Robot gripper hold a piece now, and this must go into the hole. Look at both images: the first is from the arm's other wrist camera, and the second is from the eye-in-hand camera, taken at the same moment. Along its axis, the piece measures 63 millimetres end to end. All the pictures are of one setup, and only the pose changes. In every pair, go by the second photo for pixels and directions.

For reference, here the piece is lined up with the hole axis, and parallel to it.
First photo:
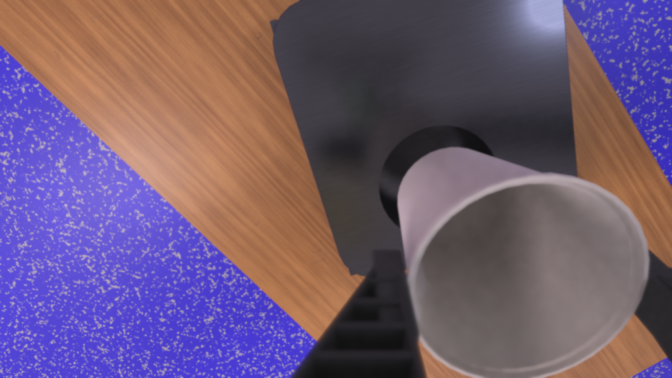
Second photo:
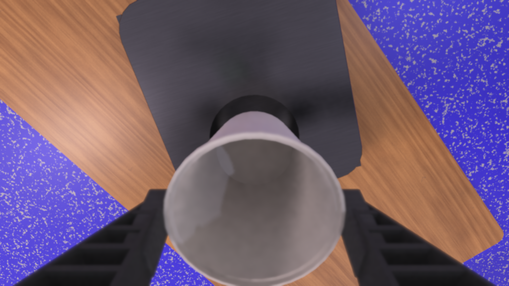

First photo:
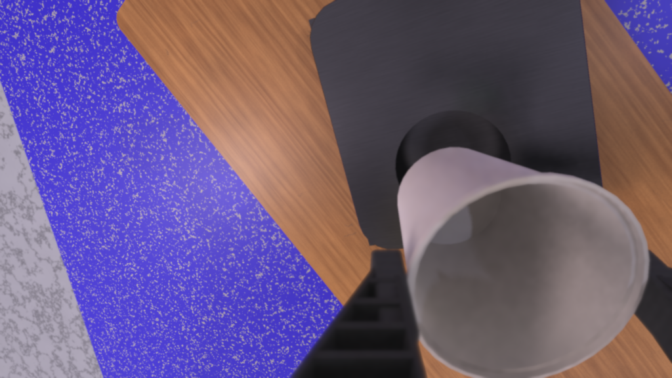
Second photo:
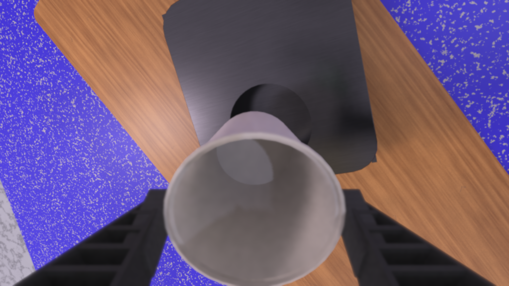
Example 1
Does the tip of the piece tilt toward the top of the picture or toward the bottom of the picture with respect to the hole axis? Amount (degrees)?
2° up
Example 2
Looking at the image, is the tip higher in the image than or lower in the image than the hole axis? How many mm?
5 mm lower
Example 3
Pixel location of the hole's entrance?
(269, 126)
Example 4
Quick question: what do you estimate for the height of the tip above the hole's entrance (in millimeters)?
33
